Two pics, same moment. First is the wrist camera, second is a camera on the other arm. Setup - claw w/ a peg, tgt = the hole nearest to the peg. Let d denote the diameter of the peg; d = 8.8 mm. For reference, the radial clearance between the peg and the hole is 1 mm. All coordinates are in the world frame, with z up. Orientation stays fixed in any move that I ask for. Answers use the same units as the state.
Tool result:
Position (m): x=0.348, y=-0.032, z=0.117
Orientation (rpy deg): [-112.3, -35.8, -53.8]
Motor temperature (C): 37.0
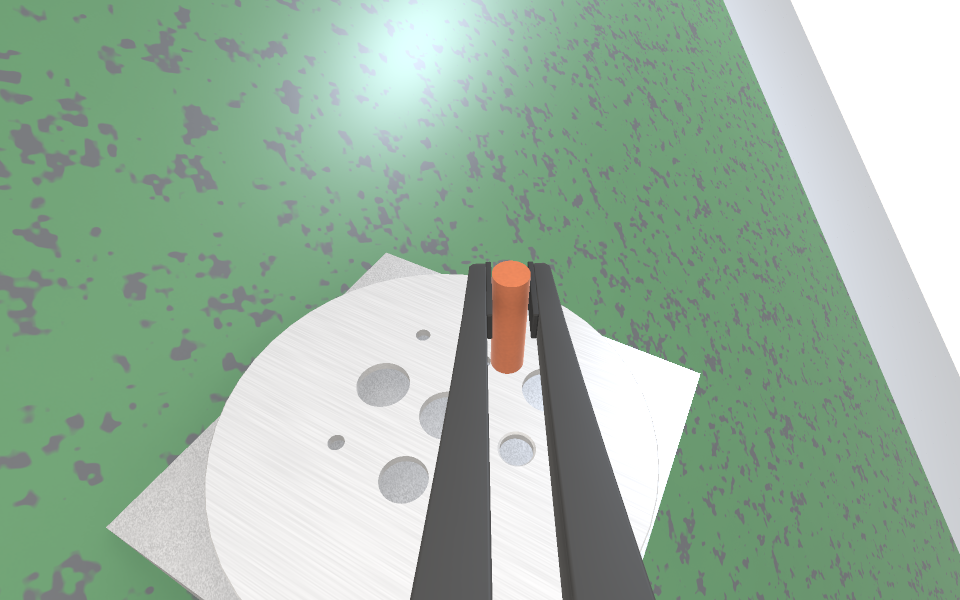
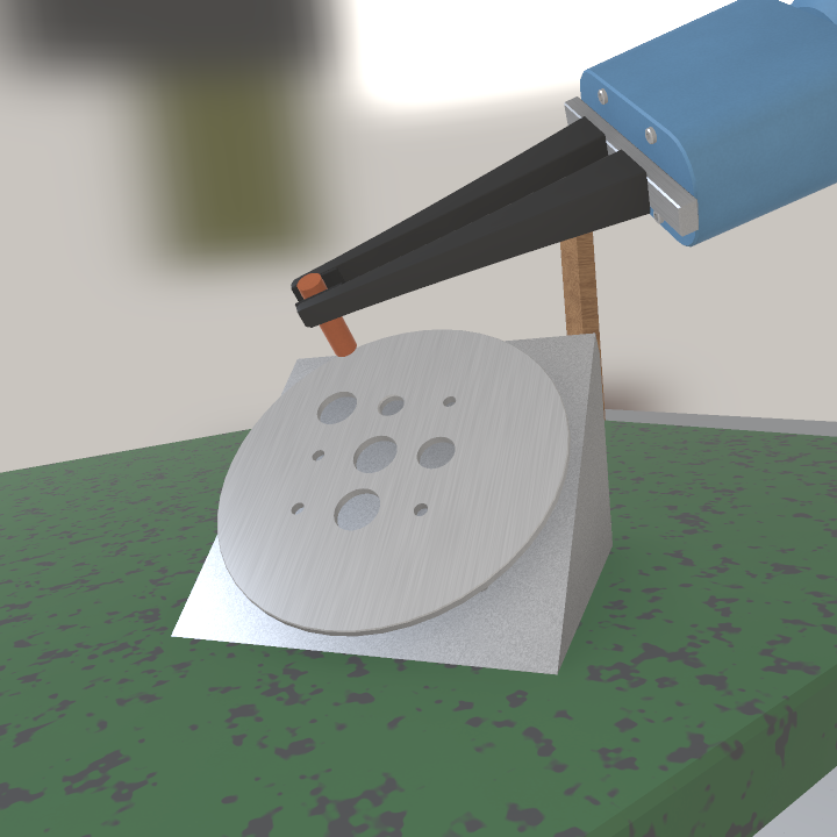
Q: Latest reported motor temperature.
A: 37.0 C
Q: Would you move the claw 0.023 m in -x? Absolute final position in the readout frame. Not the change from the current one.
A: x=0.325, y=-0.032, z=0.117
